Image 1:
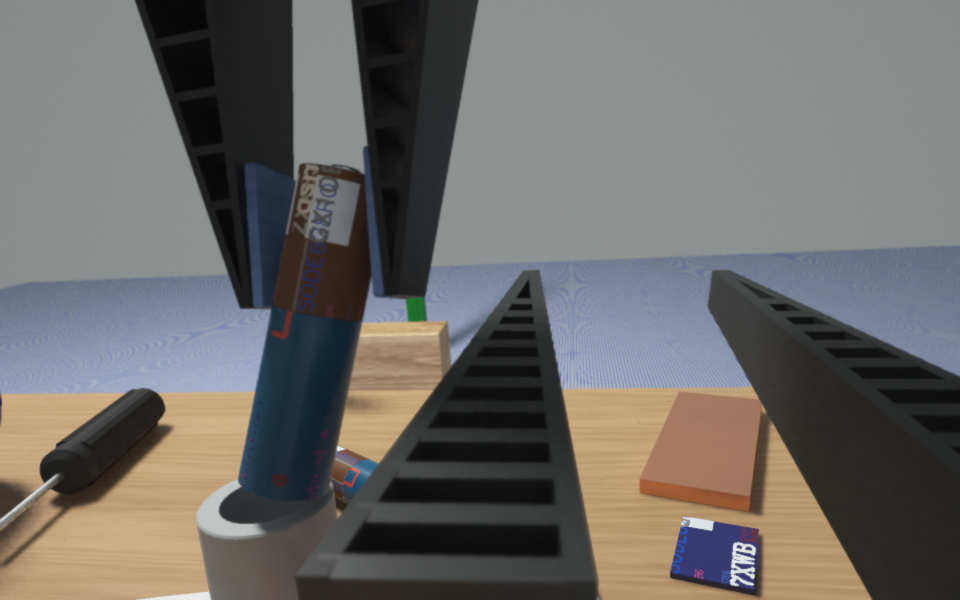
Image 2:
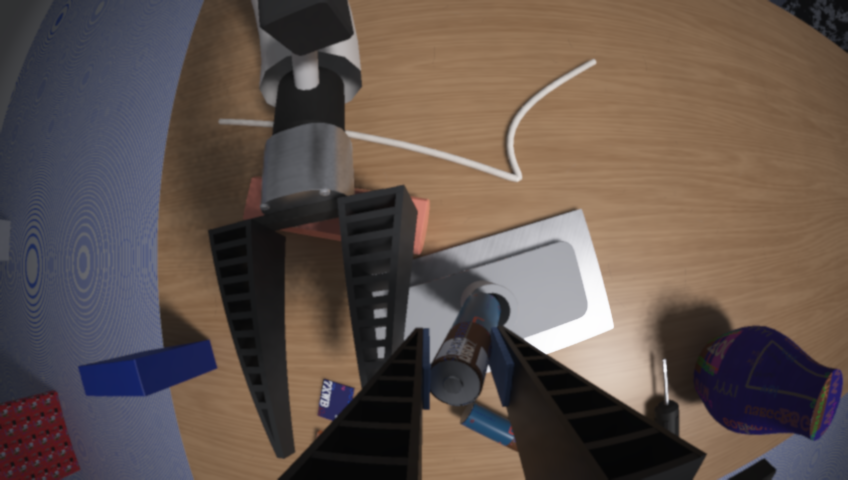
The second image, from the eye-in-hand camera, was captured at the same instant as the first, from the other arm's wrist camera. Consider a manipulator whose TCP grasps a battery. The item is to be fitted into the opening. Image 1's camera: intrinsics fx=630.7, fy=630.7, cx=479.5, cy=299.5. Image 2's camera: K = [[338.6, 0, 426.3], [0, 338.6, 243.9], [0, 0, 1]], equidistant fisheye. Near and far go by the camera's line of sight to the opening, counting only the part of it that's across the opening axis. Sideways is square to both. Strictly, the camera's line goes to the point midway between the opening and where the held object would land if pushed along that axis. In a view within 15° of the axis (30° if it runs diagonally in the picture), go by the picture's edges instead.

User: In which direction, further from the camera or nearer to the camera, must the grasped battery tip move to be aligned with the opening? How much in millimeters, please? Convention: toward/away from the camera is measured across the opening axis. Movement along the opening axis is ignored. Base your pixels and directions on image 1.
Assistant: 4 mm further
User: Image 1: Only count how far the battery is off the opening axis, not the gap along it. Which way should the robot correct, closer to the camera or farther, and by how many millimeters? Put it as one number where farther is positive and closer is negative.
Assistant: +4 mm
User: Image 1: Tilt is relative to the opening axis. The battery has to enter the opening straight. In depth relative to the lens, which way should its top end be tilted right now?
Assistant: Toward the lens
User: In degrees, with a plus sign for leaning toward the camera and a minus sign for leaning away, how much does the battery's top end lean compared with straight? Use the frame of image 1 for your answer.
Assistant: -5°
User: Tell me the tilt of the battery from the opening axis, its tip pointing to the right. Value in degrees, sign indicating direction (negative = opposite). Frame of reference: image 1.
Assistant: -18
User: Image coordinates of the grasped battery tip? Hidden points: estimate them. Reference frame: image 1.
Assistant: [284, 484]
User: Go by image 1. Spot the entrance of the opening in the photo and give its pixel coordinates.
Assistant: [266, 498]
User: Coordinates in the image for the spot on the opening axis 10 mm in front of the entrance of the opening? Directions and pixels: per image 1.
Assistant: [259, 455]
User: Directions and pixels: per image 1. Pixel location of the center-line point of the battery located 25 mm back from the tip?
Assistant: [307, 366]
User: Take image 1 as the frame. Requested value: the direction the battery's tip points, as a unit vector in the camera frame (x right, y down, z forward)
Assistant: [-0.20, 0.98, 0.02]
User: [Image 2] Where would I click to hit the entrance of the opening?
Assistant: [491, 311]
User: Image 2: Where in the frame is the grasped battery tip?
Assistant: [481, 309]
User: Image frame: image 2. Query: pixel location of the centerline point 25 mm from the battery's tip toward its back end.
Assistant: [473, 331]
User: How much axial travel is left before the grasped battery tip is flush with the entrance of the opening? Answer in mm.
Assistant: 4 mm
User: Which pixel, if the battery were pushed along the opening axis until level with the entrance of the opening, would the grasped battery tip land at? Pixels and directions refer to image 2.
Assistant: [480, 308]
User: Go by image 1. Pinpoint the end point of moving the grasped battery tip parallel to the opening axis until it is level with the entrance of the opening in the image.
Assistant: [286, 503]
